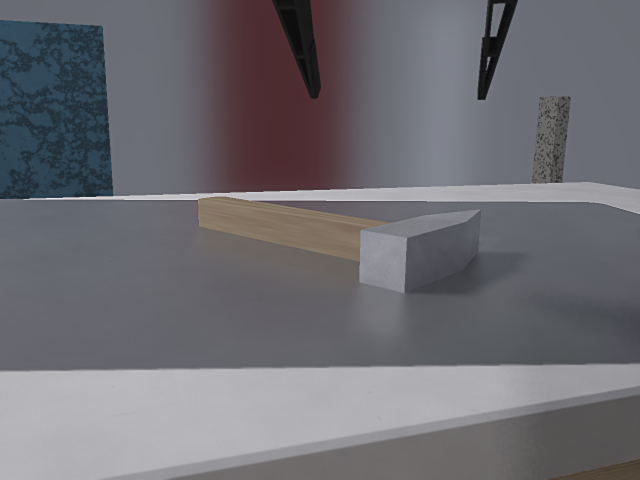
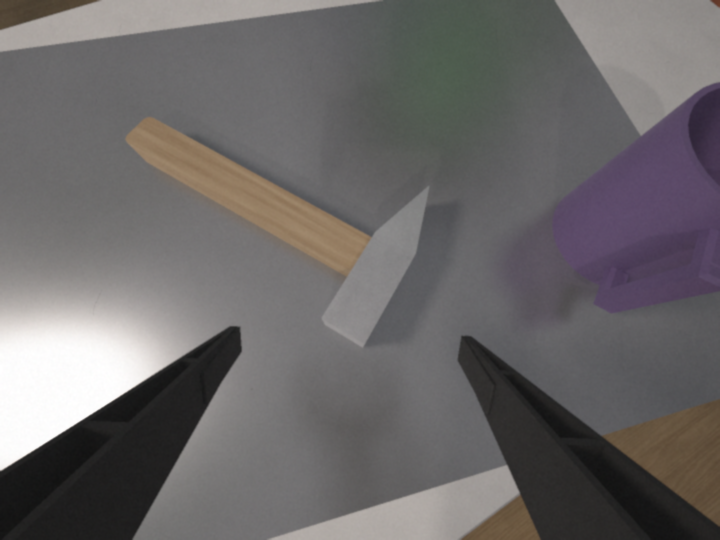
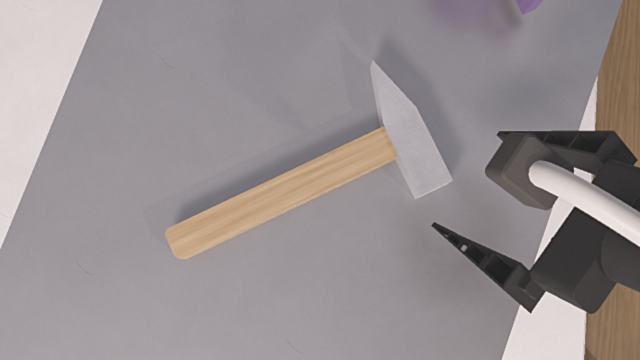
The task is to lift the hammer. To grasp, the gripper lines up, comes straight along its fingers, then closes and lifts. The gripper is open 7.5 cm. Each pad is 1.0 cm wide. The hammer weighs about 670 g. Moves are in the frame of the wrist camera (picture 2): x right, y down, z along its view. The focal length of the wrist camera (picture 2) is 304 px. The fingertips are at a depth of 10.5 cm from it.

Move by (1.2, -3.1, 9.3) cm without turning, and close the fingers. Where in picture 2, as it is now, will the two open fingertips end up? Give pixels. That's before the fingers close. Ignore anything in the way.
(316, 258) and (431, 263)

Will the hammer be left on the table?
Yes.
